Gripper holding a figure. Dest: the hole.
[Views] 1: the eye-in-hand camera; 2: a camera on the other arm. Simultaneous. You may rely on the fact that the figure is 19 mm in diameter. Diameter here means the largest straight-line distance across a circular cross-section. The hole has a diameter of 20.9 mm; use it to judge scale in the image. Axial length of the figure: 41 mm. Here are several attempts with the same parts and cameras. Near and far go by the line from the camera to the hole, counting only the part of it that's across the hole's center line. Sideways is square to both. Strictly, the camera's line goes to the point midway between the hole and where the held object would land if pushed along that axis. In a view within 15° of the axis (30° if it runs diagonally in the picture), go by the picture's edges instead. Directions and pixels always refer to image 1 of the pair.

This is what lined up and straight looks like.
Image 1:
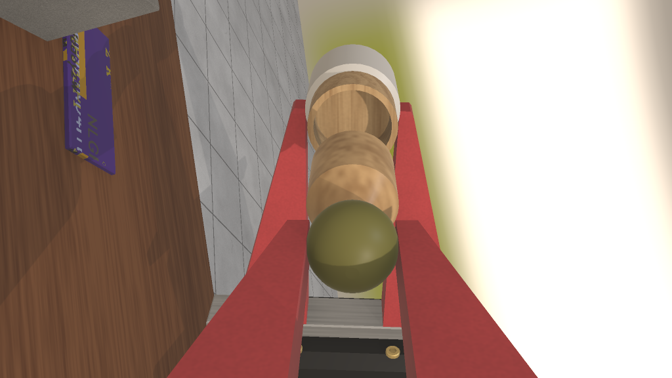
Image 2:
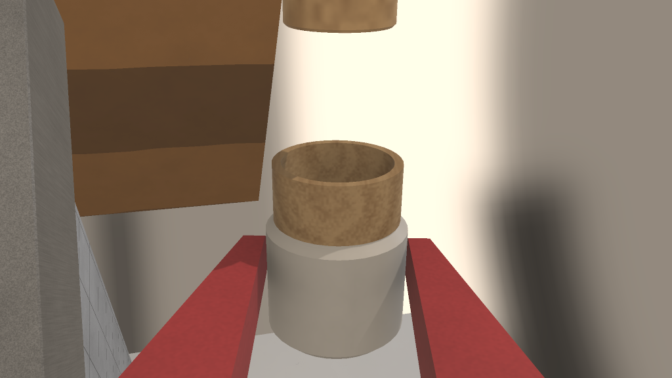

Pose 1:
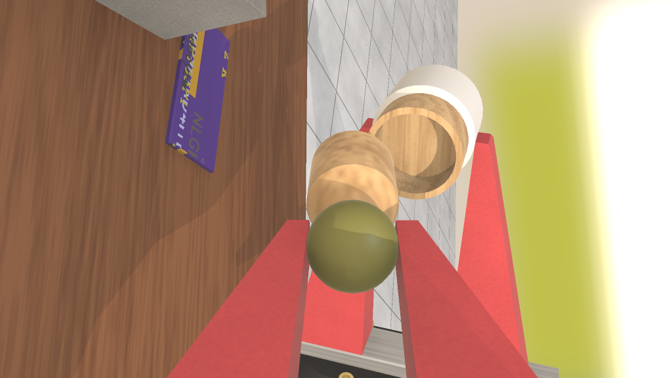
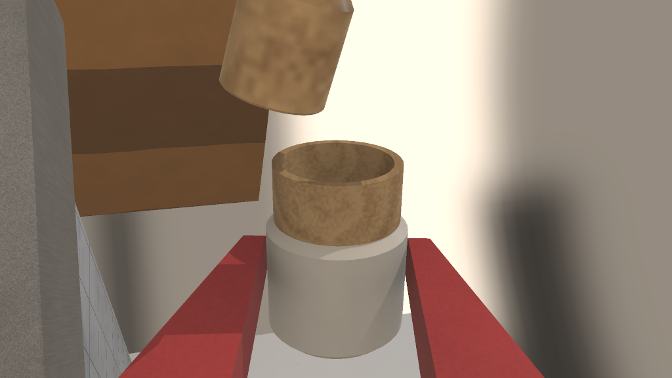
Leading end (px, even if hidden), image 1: (352, 167)
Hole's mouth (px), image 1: (412, 154)
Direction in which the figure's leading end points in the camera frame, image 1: [0.03, -0.47, 0.88]

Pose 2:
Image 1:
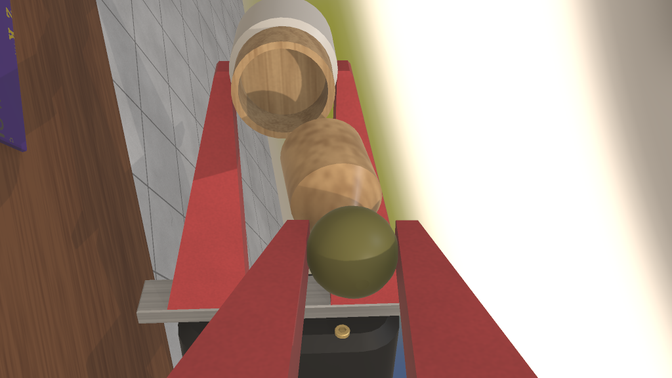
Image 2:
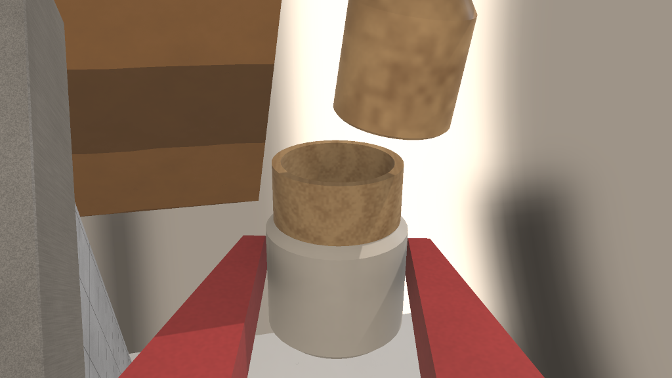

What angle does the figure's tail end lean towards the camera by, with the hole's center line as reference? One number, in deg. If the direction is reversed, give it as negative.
-6

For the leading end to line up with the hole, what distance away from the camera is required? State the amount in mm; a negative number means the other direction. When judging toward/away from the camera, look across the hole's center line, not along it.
-10
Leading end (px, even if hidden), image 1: (321, 153)
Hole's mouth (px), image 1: (283, 92)
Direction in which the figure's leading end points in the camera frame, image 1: [-0.18, -0.60, 0.78]

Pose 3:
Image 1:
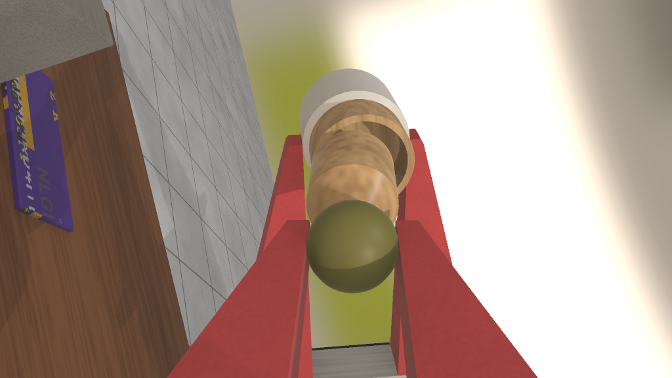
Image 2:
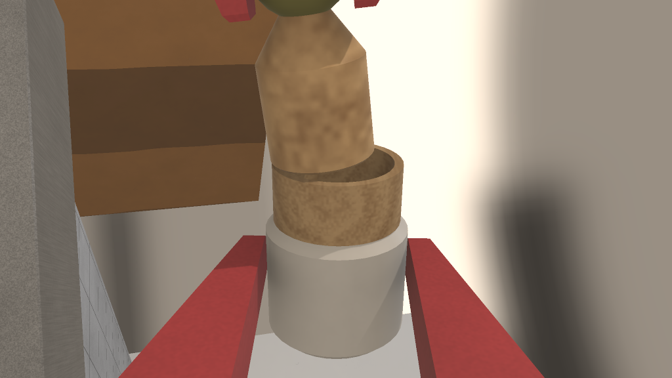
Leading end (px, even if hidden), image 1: (352, 167)
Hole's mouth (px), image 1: (363, 163)
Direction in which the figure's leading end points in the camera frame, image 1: [0.03, -0.47, 0.88]

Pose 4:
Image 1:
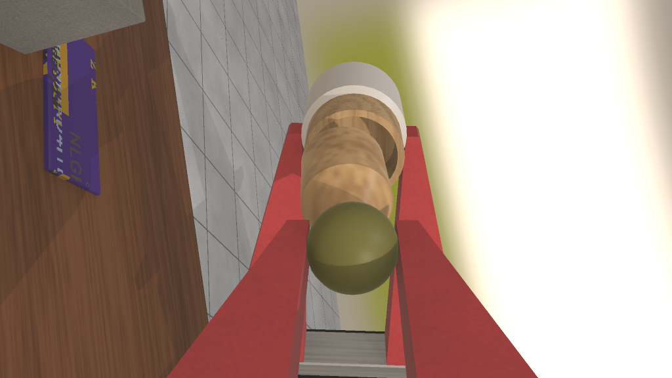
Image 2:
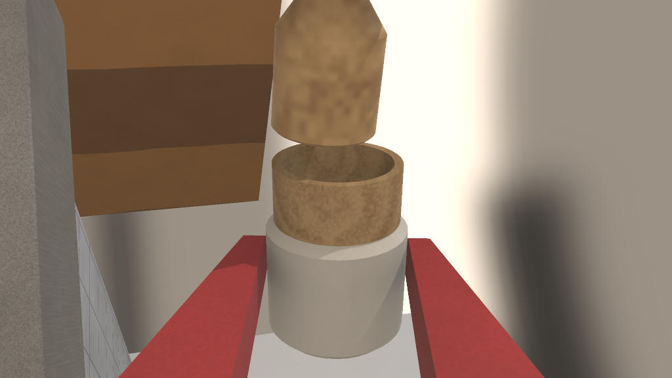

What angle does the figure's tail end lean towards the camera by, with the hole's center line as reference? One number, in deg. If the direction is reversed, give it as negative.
-3

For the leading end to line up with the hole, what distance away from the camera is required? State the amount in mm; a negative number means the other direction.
1
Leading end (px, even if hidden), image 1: (342, 163)
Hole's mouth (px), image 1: (353, 157)
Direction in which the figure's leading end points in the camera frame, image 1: [-0.04, -0.51, 0.86]

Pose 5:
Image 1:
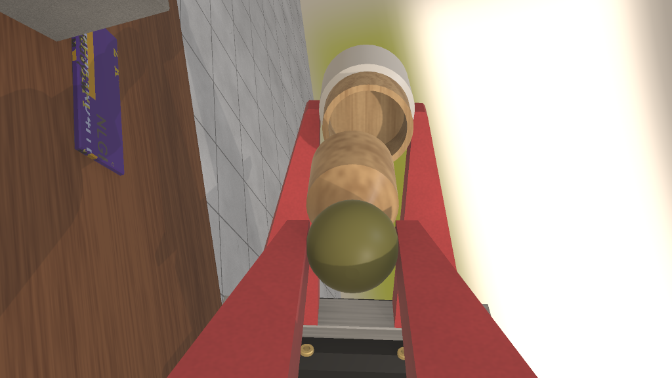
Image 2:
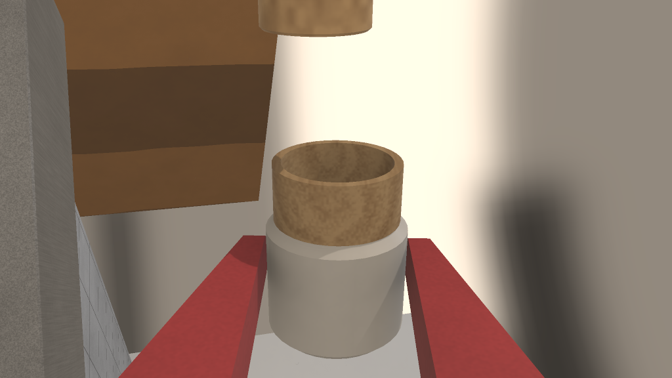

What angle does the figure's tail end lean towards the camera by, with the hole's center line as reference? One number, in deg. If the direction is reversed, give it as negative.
0
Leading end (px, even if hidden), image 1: (352, 167)
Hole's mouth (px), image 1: (367, 128)
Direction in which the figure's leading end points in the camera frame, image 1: [0.03, -0.47, 0.88]
